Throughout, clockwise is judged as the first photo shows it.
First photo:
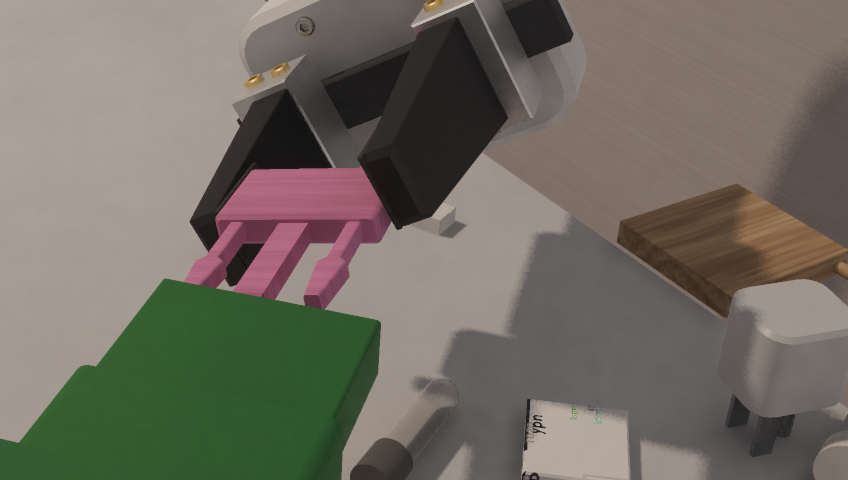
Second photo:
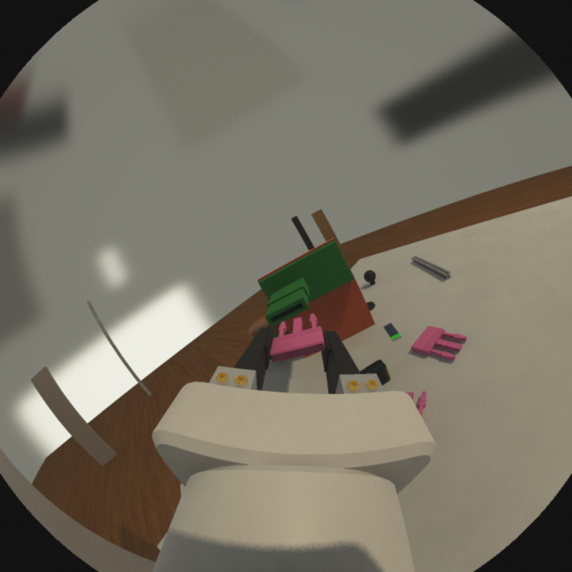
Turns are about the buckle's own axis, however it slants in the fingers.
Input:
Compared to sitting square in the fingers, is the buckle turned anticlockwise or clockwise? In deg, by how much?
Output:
20 deg clockwise
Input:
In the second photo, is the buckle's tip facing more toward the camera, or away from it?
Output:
Away
